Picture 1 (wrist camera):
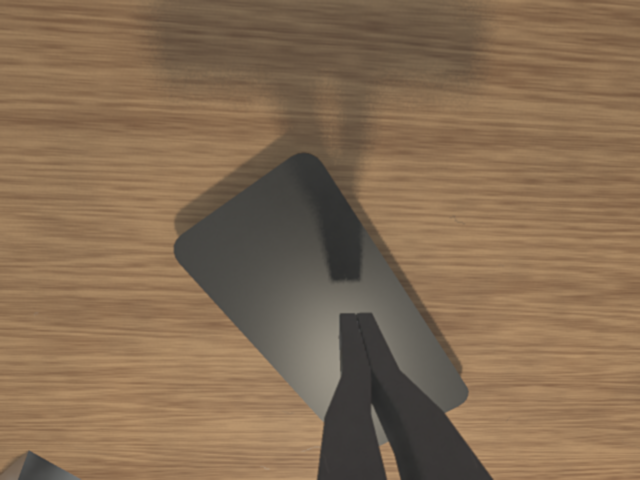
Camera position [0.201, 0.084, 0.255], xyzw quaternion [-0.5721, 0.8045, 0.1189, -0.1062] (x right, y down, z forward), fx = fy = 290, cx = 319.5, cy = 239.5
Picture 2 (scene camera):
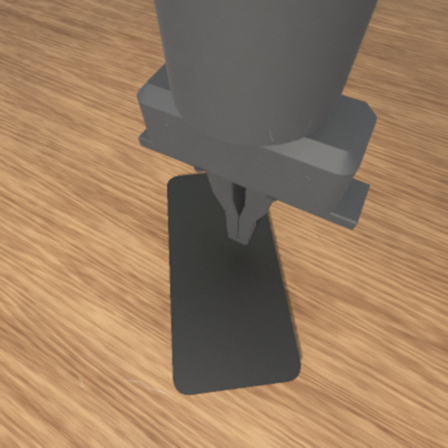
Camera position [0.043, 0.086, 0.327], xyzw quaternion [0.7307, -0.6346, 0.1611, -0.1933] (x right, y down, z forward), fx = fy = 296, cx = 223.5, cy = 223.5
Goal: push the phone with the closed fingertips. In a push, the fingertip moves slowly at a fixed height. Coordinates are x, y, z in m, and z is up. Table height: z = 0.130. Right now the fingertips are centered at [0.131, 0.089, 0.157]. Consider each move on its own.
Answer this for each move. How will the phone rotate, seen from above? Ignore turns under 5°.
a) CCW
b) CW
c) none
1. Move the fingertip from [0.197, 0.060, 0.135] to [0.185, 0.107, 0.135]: a
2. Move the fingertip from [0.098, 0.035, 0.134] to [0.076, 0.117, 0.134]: b
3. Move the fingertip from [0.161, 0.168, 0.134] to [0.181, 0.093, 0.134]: b
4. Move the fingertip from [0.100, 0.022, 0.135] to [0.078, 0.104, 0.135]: b
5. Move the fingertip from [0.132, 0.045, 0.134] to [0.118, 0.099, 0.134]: c
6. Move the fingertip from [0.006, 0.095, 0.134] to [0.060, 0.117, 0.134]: b
